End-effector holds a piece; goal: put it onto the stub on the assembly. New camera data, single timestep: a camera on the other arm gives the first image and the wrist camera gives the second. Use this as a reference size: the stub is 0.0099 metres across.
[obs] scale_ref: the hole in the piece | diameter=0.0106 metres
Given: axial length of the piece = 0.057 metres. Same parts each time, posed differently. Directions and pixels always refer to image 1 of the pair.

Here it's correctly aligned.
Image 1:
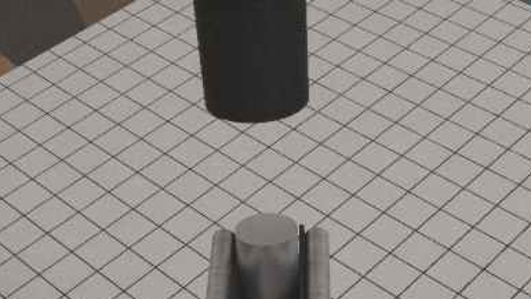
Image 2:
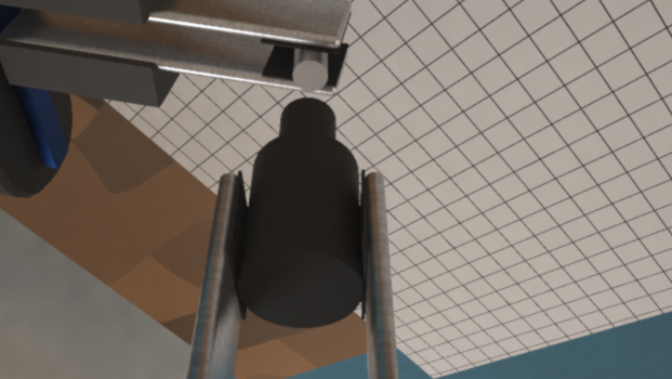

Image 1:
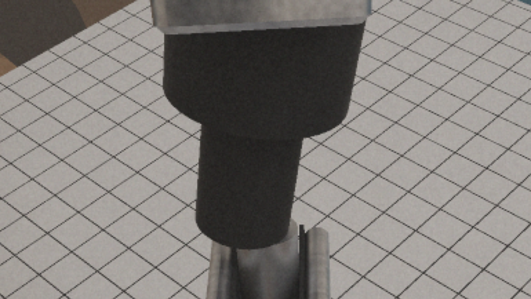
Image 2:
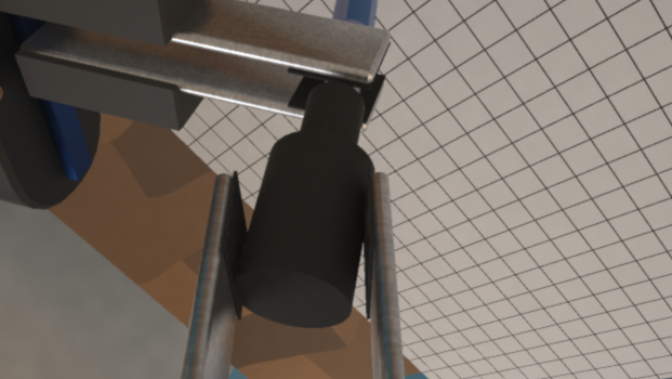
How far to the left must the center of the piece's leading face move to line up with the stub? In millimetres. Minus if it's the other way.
-3.6
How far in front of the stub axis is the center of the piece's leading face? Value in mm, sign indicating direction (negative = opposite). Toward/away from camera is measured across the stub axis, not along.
0.1
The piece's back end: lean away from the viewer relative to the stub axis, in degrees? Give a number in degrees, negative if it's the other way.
-4.1

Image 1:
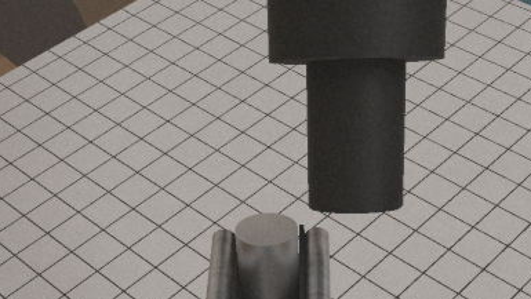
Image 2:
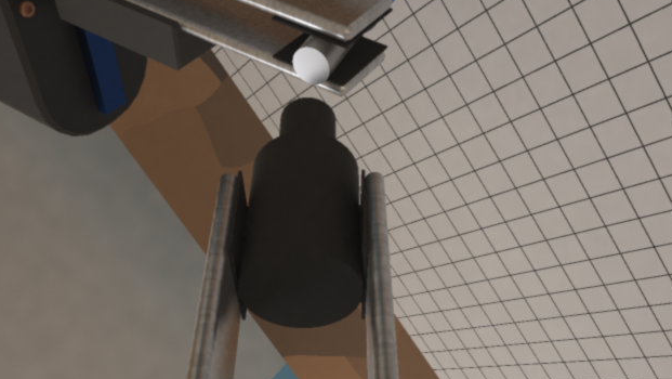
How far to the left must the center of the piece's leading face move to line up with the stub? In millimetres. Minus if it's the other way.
13.9
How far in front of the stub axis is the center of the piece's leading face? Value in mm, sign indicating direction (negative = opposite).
-0.7
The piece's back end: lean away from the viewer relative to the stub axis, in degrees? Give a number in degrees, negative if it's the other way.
22.3

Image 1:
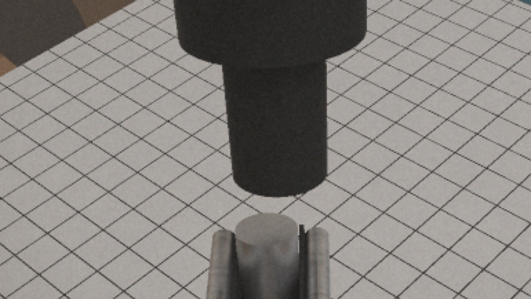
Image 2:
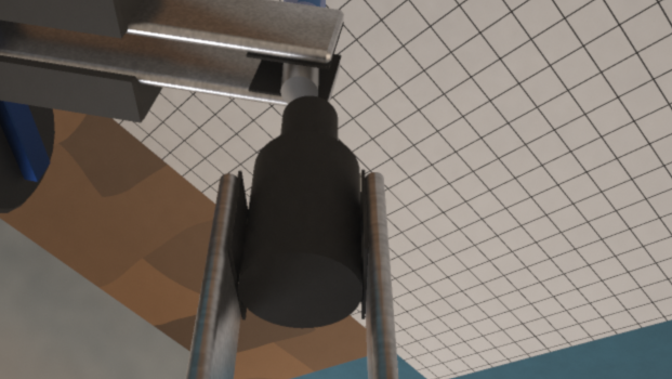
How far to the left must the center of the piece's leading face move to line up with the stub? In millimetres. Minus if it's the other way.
2.7
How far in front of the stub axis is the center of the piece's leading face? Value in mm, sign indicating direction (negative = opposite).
-2.9
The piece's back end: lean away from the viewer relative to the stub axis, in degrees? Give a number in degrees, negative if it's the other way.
-0.7

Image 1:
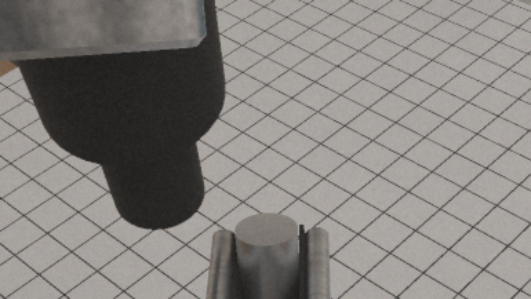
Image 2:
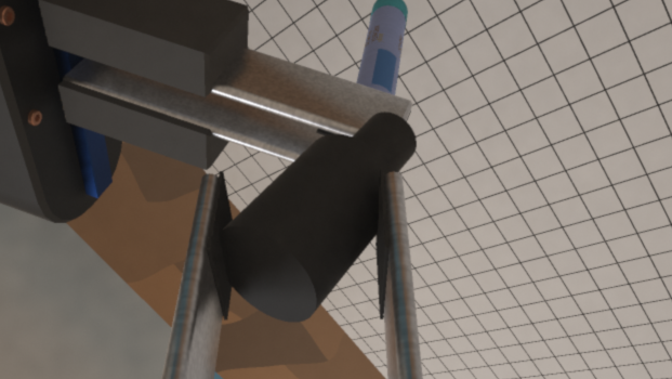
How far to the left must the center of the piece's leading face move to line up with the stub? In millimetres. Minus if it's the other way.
-15.9
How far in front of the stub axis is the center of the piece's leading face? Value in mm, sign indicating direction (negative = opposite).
-8.2
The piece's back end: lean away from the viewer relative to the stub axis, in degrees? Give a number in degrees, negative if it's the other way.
-22.3
